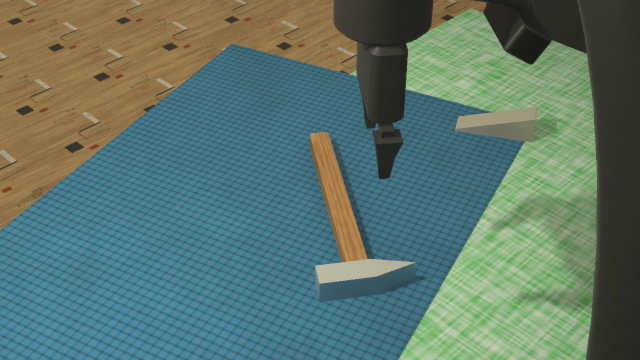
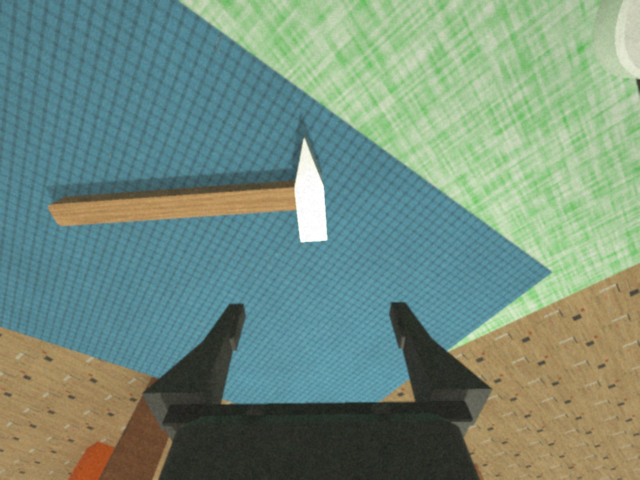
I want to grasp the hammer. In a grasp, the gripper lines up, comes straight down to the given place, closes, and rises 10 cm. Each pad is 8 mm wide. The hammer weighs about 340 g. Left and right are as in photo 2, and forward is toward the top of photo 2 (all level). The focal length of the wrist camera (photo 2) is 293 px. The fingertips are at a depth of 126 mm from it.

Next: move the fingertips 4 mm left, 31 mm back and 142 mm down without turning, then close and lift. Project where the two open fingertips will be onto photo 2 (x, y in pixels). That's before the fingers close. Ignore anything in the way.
(277, 219) and (346, 219)

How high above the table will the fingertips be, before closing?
15 mm

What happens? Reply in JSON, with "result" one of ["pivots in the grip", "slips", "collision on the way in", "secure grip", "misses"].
{"result": "secure grip"}
